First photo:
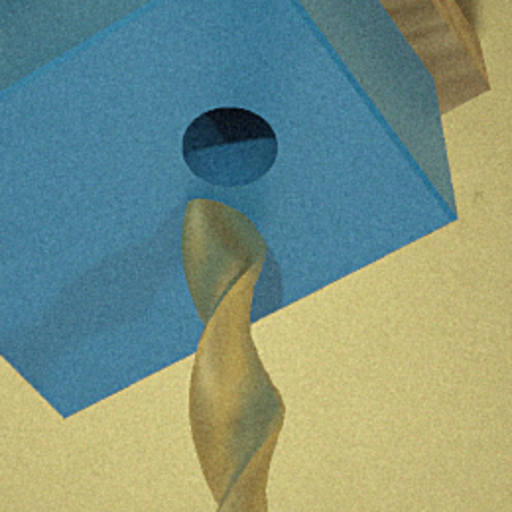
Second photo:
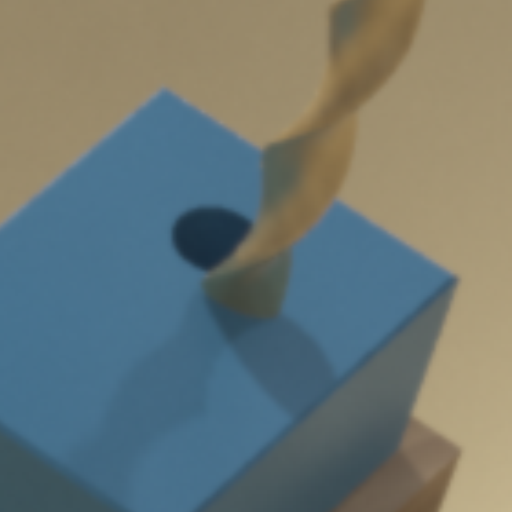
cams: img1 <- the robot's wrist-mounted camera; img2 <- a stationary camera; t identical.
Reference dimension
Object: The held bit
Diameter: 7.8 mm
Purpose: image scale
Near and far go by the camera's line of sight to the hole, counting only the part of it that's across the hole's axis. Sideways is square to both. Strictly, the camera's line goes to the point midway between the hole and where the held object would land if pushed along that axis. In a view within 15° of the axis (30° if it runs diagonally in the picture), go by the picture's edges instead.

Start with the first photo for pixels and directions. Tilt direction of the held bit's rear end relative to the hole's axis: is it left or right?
Right

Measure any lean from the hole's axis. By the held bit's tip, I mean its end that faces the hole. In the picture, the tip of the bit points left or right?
left

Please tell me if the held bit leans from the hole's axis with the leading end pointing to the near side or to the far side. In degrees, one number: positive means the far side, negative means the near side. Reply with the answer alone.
-4

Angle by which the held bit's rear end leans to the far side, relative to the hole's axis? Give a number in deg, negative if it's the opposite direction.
4

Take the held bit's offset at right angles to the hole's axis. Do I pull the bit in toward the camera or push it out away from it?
Pull it in toward the camera, 7.7 mm.

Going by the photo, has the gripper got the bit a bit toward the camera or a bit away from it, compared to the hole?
A bit away from the camera, 7.7 mm.

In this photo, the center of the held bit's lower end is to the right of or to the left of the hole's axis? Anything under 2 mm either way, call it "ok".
ok

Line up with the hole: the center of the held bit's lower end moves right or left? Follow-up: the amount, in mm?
0.5 mm right
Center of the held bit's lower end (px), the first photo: (222, 220)
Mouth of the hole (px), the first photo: (229, 147)
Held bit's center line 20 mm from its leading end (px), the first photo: (234, 378)
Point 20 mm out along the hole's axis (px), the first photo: (226, 288)
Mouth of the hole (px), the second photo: (217, 240)
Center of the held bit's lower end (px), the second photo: (239, 298)
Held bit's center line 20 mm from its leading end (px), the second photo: (305, 161)
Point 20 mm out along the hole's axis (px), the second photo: (262, 93)
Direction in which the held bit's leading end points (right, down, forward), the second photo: [-0.10, 0.59, 0.80]
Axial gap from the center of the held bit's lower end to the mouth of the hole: 0.5 mm
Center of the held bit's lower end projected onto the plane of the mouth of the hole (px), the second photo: (238, 301)
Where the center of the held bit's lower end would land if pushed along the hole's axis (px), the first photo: (222, 216)

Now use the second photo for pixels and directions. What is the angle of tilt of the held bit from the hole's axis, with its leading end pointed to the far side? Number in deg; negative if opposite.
1
